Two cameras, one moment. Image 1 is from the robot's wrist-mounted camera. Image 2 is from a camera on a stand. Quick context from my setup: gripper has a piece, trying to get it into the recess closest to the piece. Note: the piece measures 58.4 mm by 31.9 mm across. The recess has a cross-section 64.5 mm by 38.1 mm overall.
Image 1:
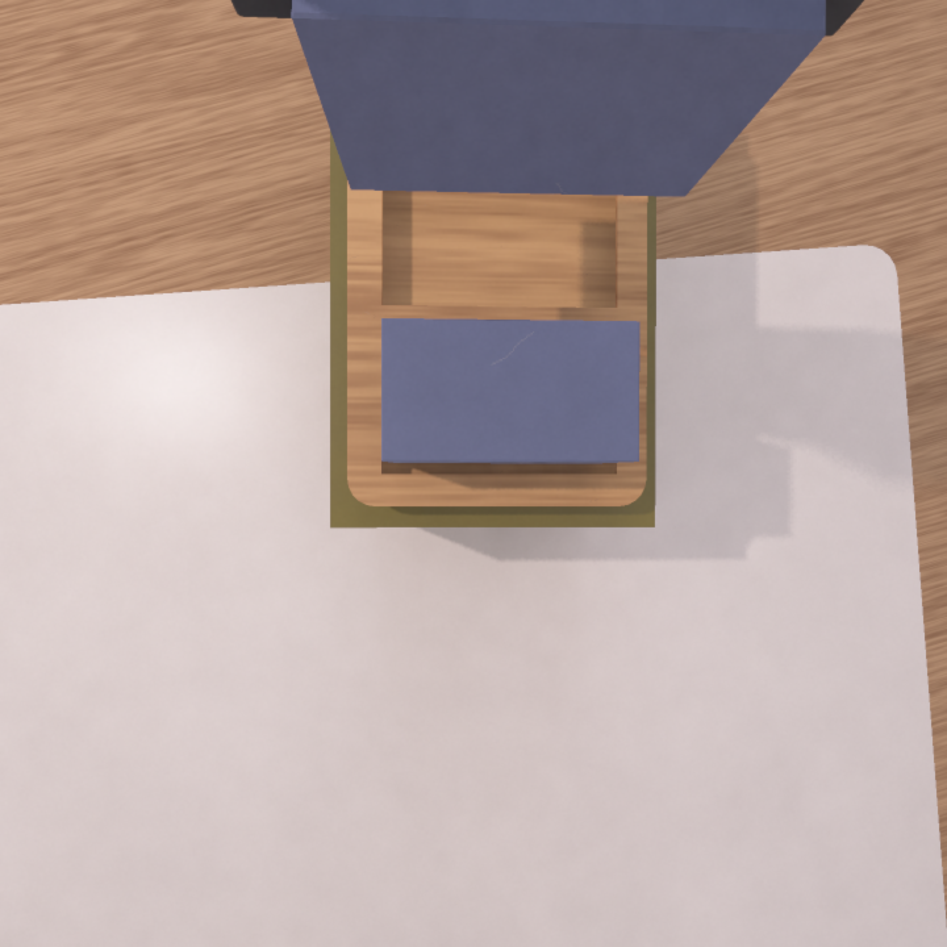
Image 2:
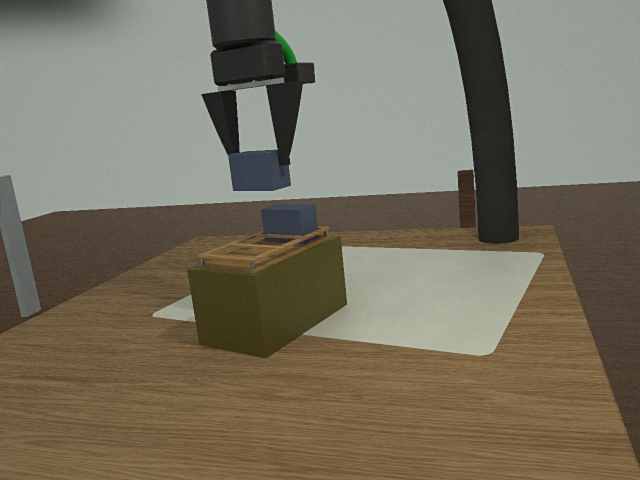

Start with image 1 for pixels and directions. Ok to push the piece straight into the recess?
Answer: Yes. It's lined up and straight, so slide it straight in.
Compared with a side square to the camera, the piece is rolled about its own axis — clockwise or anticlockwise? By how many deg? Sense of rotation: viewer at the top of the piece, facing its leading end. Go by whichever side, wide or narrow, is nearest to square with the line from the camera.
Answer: anticlockwise, 11°
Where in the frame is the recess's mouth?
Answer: (500,236)
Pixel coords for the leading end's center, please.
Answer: (519,102)
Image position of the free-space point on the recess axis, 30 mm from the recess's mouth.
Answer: (512,185)
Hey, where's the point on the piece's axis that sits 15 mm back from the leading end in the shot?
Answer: (531,42)
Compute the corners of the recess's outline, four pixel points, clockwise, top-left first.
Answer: (382,163), (617,169), (617,307), (381,304)
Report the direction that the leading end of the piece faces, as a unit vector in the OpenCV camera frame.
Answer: [-0.04, -0.01, 1.00]
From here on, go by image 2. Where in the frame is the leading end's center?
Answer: (261,188)
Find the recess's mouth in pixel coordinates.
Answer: (267,240)
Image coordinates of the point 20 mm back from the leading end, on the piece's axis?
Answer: (259,170)
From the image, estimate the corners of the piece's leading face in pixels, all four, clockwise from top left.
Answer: (233,191), (251,186), (291,185), (273,190)
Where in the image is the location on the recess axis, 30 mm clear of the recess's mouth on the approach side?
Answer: (264,214)
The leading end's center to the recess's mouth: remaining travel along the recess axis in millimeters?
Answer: 60.5 mm
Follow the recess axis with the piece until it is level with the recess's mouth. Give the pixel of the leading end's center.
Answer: (268,240)
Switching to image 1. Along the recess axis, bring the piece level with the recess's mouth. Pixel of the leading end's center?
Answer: (493,235)
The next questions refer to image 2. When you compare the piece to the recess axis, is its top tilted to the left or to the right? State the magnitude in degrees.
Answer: 0°
